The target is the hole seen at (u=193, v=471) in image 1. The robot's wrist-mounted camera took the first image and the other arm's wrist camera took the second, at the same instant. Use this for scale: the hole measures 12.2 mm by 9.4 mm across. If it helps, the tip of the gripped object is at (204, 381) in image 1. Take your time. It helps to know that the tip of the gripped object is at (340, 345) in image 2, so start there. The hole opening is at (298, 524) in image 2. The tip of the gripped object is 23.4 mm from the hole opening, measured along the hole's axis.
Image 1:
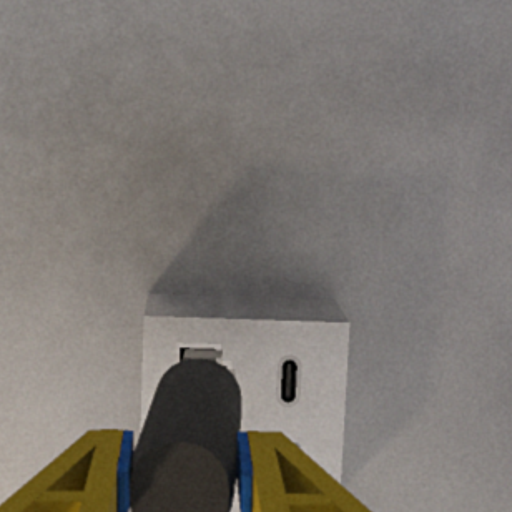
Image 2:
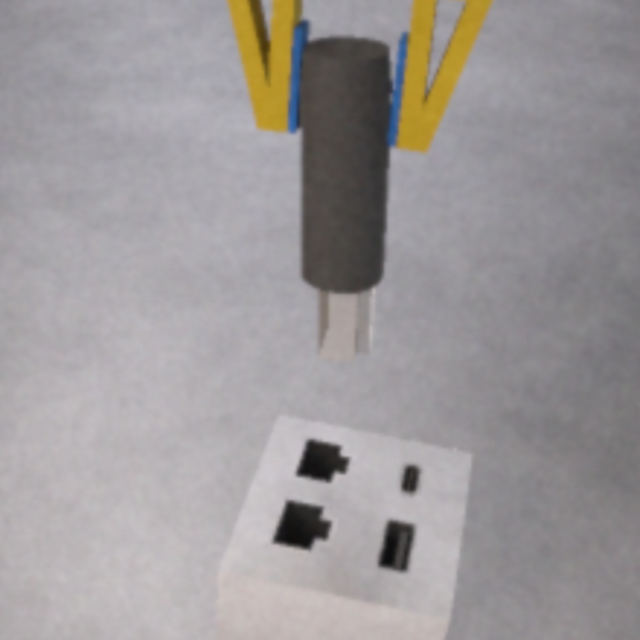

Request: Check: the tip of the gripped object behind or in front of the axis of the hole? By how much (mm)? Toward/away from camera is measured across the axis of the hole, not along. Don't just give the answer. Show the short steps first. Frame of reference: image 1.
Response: Image 1: tip at (204, 381), hole at (193, 471)
Image 2: tip at (340, 345), hole at (298, 524)
Let g be the gap along the axis, d the offset away from image 1's camera, and s the offset to the right in image 1
s ≈ 2.3 mm
In image 1 it looks -15.7 mm out along the axis: 0.34 g + 0.94 d - 0.01 s = -15.7
In image 2 it looks 33.9 mm out along the axis: 0.73 g - 0.68 d - 0.06 s = 33.9
Solving: g = 23.3 mm, d = -25.1 mm
Answer: in front, 25.1 mm
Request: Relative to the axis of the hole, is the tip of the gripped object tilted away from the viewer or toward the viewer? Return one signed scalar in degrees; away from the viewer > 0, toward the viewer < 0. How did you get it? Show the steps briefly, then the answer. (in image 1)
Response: Tip at (204, 381)
50 mm back along its center line: (182, 480)
If it were straight, that would be at (208, 480)
The difference has a component of 0.6 px toward the viewer
At about 7.02 px/mm, that's 0.6 / 7.02 = 0.1 mm
Its tail end leans asin(0.1 / 50) = 0° that way
Answer: 0
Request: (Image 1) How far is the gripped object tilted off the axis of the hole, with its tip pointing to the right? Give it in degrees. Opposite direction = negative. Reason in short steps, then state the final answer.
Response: Tip at (204, 381)
50 mm back along its center line: (182, 480)
If it were straight, that would be at (208, 480)
The difference has a component of 25.5 px to the left
At about 7.35 px/mm, that's 25.5 / 7.35 = 3.5 mm
Its tail end leans asin(3.5 / 50) = 4° that way, so its tip points to the right
Answer: 4
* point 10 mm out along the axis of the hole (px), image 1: (193, 489)
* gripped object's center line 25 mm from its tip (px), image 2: (344, 222)
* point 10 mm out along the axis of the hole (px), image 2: (302, 482)
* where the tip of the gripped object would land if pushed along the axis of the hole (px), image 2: (329, 443)
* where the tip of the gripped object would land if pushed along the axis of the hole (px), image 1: (202, 349)
